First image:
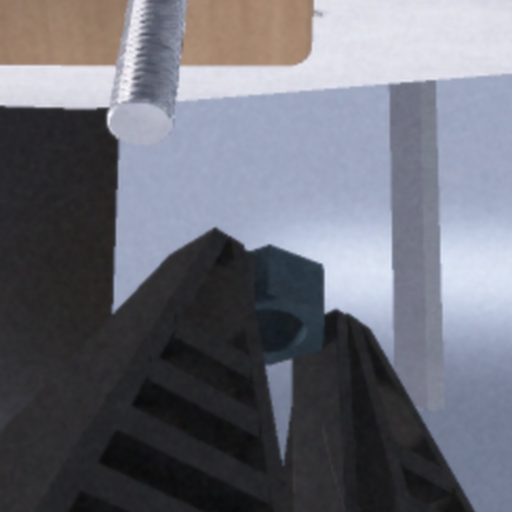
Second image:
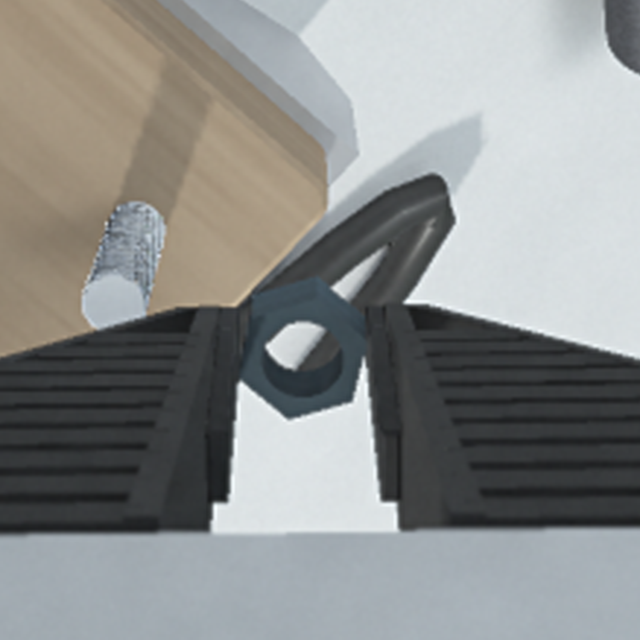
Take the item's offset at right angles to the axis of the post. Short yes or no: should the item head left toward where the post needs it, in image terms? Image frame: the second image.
Yes
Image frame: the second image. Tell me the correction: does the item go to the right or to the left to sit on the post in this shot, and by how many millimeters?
To the left, 16.5 millimeters
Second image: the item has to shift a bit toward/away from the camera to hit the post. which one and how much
away, 2.8 mm
